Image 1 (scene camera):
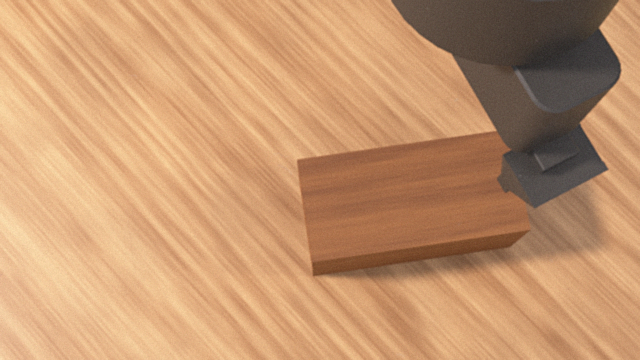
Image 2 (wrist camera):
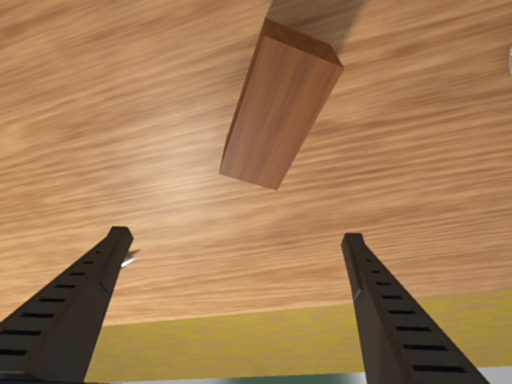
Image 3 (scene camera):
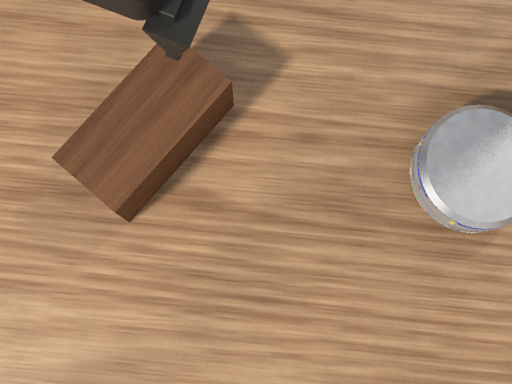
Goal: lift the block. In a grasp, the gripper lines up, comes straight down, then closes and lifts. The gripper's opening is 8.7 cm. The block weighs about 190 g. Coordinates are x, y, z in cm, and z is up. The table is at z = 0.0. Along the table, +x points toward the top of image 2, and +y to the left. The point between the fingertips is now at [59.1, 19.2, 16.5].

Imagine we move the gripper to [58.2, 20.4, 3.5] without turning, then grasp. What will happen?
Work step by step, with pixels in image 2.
Open fingertips: [180, 109] and [291, 111]
Their height above the table: 3.5 cm
Way in: a finger hits the block at [301, 127].
Answer: A finger hits the block on the way in.
